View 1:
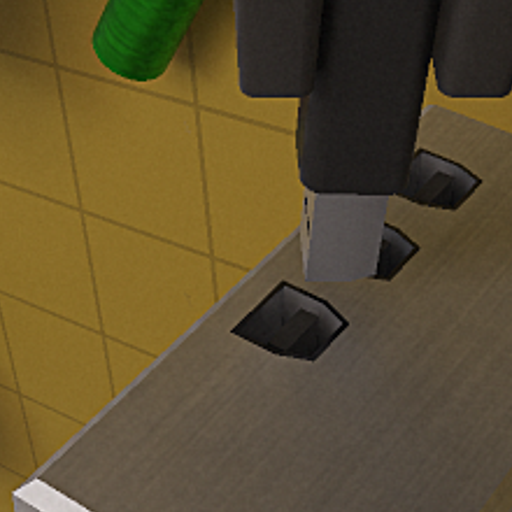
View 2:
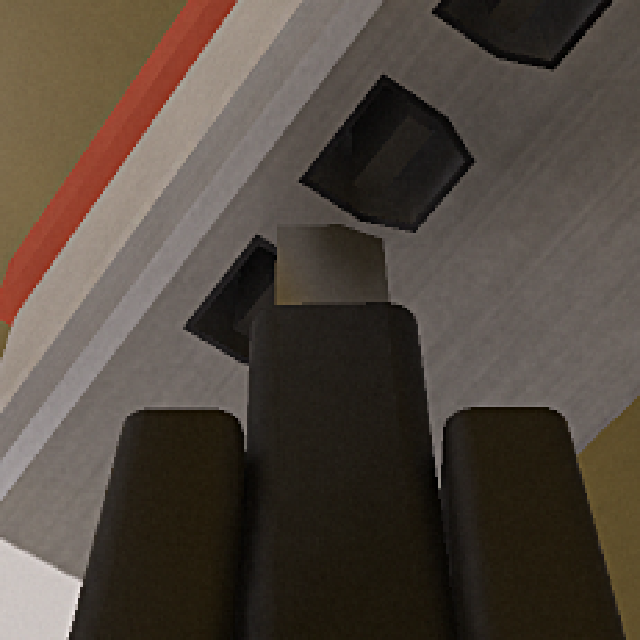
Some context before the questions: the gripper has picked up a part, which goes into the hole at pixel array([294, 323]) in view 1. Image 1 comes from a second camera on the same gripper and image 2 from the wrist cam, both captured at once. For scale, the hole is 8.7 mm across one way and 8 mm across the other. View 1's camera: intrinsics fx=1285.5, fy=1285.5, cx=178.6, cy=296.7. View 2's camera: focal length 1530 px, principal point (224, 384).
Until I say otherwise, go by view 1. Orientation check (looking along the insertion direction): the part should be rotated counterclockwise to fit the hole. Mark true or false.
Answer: False
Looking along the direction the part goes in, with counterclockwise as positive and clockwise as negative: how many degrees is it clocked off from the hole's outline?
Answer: 36.6°
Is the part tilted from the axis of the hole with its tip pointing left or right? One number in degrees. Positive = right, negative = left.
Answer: -1.0
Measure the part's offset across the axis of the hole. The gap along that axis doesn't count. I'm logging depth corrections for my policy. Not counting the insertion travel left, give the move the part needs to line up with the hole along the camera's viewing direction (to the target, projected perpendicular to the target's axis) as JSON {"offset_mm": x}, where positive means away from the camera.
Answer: {"offset_mm": -6.3}
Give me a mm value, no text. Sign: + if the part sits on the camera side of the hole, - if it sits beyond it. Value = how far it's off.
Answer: -6.3
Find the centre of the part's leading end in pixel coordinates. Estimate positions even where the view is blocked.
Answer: (337, 258)
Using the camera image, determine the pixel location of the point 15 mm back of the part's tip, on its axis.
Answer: (353, 139)
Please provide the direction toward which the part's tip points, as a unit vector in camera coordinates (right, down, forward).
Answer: [-0.02, 0.74, 0.67]
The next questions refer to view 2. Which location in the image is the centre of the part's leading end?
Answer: (330, 273)
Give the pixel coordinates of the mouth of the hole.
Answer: (269, 312)
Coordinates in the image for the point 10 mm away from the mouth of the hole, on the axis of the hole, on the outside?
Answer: (265, 388)
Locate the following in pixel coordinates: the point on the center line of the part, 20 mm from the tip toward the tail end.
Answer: (337, 442)
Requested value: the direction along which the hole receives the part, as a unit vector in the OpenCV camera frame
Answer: [0.06, -0.56, 0.83]
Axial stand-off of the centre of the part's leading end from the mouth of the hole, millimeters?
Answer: 4.1 mm
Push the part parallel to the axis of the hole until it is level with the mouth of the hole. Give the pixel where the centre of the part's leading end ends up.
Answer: (330, 245)
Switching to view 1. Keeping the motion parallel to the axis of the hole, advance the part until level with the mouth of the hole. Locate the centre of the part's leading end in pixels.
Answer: (333, 287)
